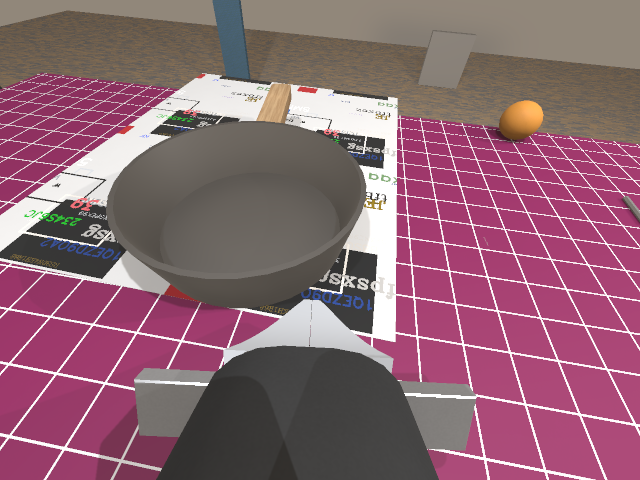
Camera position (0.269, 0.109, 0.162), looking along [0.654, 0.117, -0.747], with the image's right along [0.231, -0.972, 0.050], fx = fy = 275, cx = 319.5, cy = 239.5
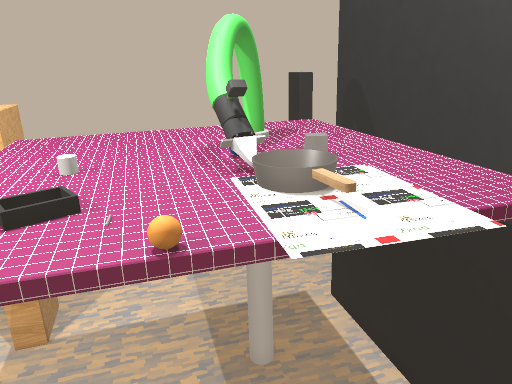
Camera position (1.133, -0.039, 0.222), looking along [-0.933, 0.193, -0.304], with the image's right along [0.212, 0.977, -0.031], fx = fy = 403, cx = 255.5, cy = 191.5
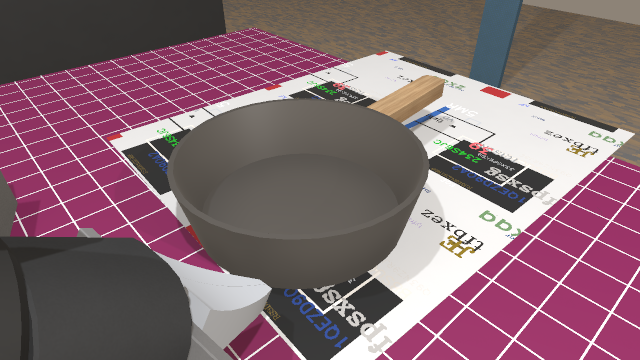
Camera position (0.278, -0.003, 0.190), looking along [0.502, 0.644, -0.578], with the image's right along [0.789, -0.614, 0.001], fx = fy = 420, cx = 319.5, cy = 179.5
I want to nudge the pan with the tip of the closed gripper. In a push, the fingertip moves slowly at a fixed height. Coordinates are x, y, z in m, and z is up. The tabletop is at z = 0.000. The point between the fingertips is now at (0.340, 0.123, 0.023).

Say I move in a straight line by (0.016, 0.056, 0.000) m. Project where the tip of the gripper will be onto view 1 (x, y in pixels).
(230, 263)

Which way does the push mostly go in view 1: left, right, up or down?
left

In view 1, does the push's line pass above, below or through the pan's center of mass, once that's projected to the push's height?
Below it

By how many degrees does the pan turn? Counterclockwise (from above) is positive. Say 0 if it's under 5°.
-17
